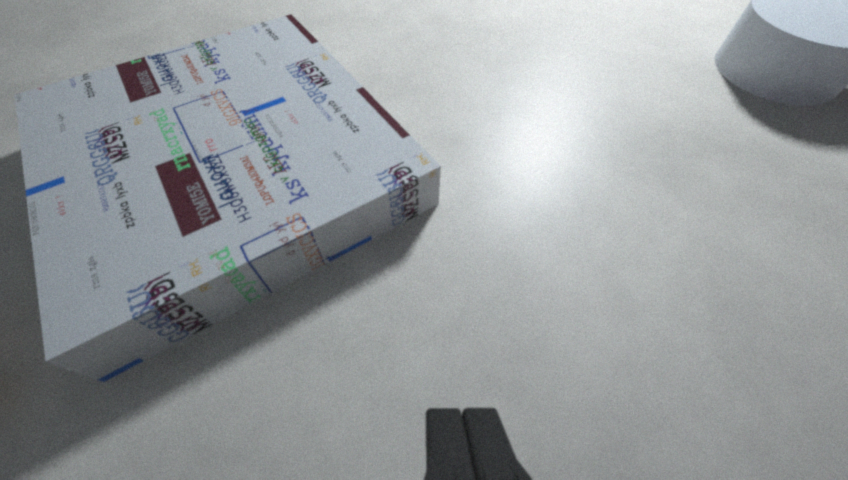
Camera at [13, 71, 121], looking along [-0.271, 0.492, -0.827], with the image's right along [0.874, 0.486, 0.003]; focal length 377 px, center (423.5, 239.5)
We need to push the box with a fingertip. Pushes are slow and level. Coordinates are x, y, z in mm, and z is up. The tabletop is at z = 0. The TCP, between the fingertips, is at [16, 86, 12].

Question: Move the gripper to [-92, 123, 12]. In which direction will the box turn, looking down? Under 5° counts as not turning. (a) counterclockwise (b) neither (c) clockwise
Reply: b
